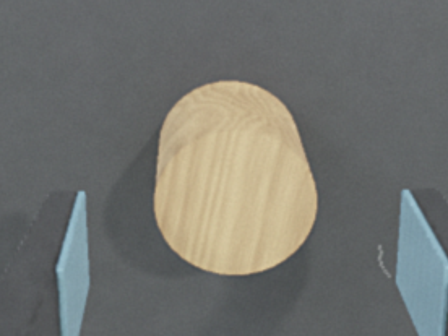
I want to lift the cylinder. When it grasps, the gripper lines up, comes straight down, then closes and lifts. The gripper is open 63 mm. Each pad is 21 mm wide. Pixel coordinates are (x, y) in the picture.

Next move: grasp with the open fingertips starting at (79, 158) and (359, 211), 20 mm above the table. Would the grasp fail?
No
